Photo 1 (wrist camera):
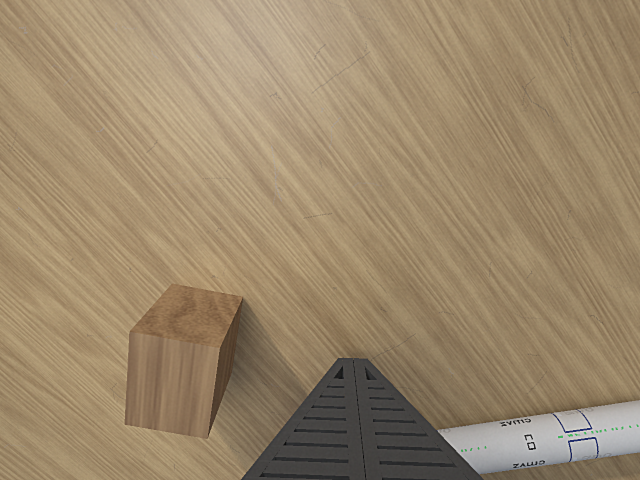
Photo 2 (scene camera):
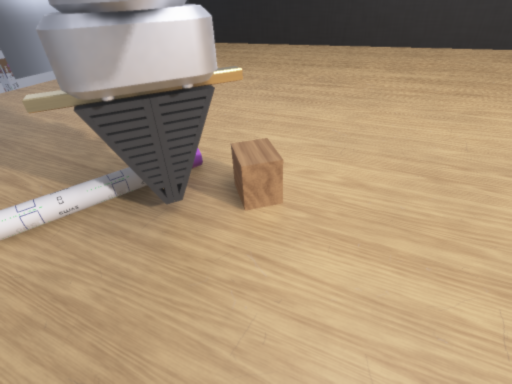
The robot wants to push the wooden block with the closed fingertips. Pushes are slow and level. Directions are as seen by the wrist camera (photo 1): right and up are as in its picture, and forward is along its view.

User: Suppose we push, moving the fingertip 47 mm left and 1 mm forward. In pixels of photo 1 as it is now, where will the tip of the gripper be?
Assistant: [216, 371]

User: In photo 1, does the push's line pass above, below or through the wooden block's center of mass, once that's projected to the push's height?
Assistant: Below it

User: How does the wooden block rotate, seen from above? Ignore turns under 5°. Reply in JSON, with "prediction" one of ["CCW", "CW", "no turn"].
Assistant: {"prediction": "CW"}
